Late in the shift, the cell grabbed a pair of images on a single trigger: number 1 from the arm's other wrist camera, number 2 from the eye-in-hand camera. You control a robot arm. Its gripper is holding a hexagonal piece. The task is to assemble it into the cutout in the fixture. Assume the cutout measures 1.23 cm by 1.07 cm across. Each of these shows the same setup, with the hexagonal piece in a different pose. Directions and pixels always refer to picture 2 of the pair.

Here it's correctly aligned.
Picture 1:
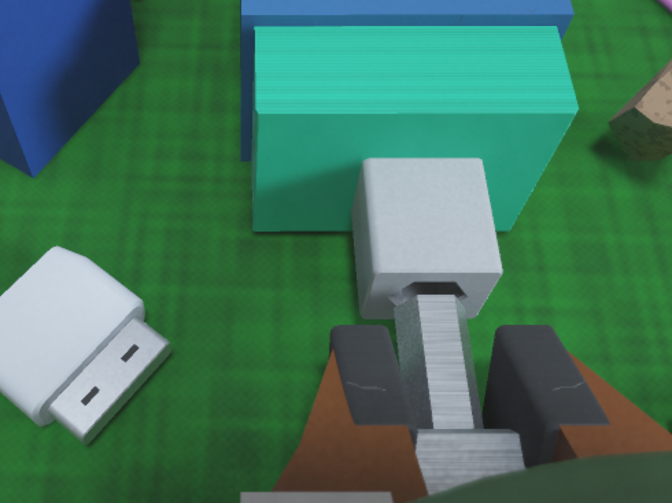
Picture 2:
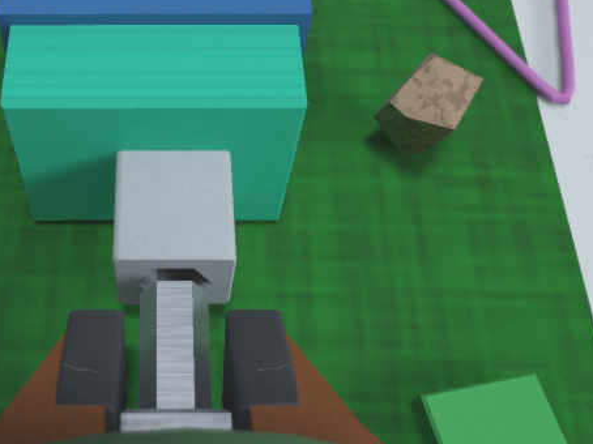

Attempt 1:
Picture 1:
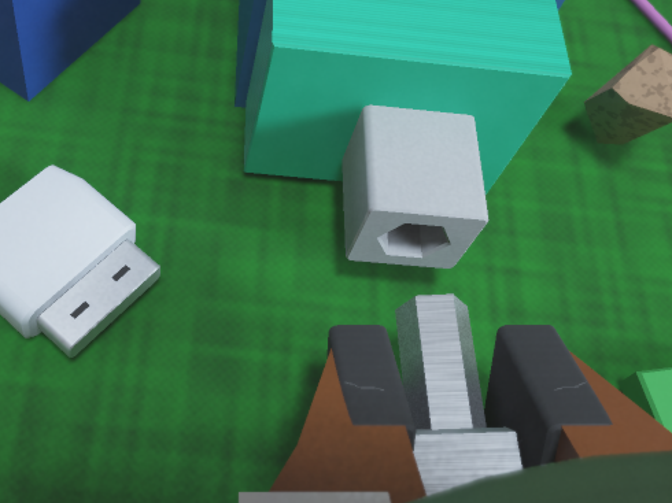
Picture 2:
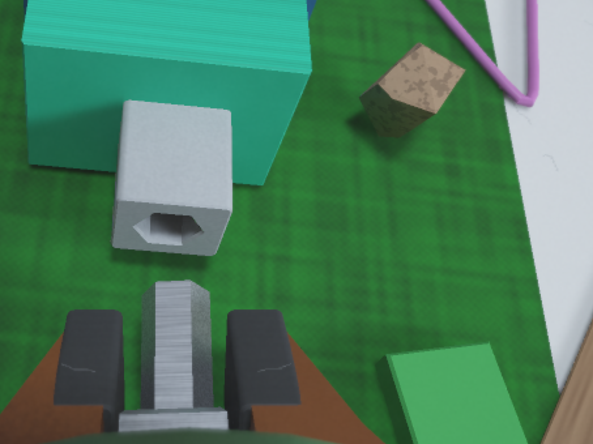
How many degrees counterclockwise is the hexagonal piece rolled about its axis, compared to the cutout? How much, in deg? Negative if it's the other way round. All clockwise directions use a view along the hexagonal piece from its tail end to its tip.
13

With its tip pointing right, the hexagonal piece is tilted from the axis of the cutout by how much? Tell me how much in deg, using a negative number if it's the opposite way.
-2

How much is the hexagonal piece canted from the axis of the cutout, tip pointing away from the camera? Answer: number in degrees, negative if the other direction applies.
0
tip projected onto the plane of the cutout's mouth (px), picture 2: (177, 226)
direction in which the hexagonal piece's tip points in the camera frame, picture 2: [0.00, -0.86, 0.51]

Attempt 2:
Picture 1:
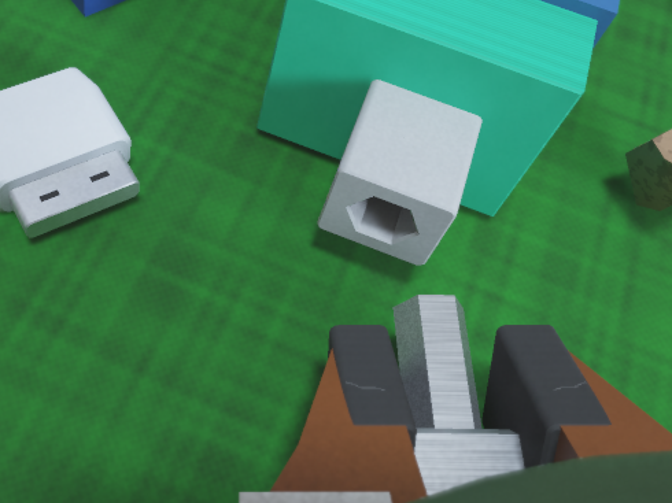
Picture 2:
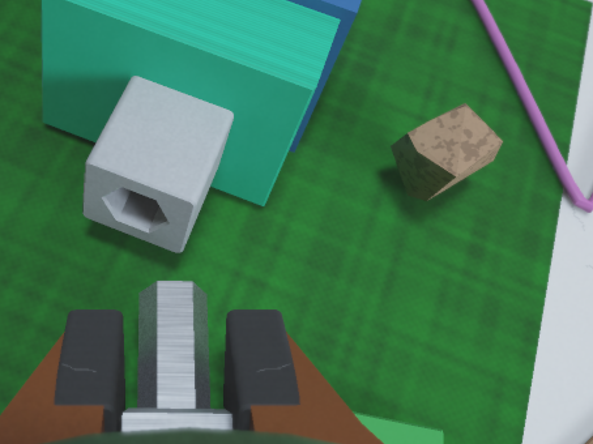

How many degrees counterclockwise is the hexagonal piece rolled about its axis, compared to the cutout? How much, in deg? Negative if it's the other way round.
4

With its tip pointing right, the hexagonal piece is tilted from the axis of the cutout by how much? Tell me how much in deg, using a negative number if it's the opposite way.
-21
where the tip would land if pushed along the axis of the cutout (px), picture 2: (194, 241)
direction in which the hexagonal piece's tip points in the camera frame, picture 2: [0.00, -0.86, 0.51]

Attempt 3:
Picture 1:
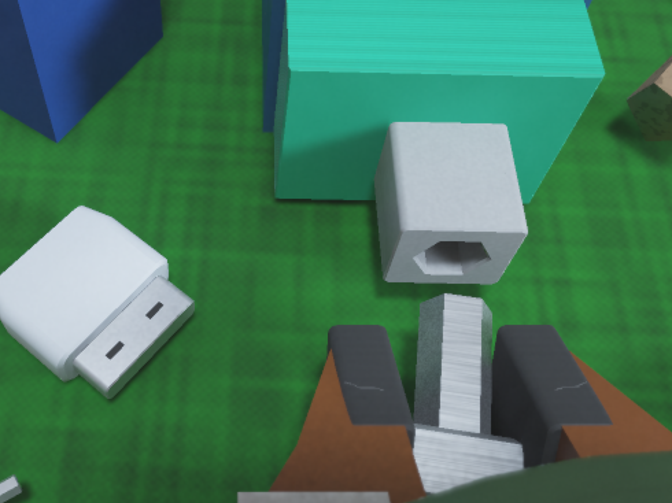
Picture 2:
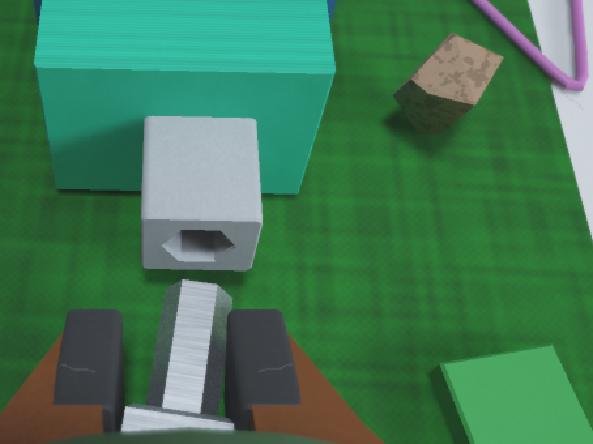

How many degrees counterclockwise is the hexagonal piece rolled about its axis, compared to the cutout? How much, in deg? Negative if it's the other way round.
1

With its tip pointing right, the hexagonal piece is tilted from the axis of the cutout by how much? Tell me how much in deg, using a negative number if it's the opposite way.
8

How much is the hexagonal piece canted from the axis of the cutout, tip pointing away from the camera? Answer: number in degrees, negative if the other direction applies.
-3
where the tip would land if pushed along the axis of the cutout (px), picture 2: (198, 250)
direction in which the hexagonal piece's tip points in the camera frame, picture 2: [0.16, -0.87, 0.47]

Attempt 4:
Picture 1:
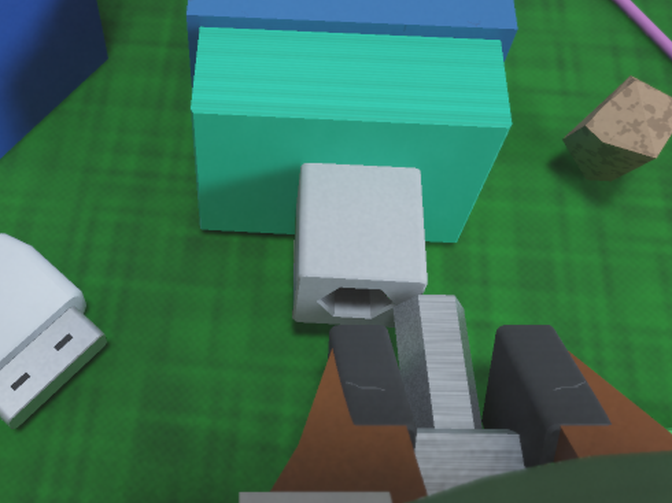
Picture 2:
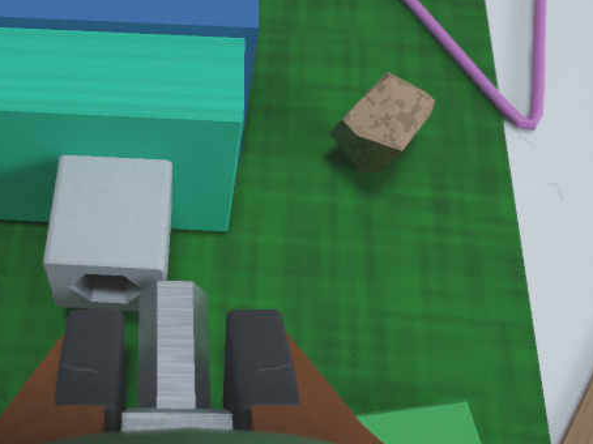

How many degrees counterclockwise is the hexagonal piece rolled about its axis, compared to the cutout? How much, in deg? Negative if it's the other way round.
-3

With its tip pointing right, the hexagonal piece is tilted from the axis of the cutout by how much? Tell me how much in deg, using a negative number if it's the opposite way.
-4
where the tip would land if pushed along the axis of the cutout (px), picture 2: (173, 290)
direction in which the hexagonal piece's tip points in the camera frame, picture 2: [0.00, -0.86, 0.51]

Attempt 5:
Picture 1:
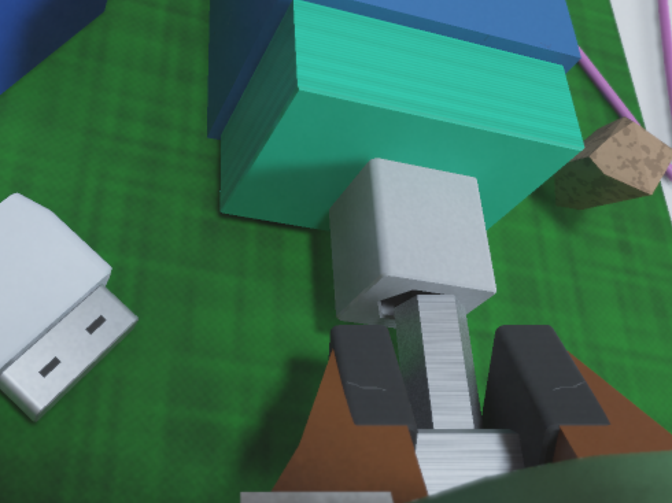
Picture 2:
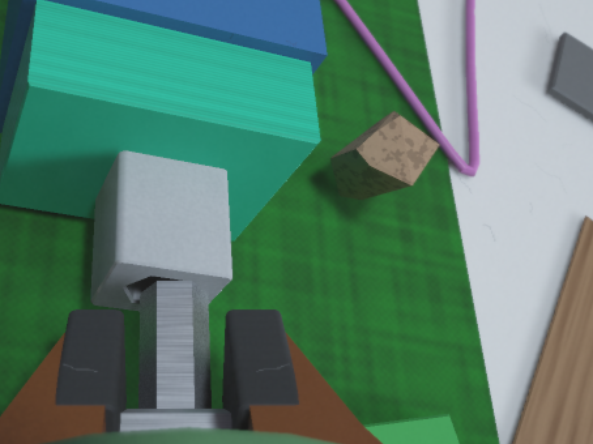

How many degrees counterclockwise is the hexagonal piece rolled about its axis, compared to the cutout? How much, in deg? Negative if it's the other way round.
18

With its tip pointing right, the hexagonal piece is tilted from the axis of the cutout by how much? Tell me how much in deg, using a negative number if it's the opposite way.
0

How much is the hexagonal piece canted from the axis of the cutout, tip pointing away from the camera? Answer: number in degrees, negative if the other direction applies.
0
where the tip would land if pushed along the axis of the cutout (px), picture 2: (174, 292)
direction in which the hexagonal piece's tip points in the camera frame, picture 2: [0.00, -0.86, 0.51]
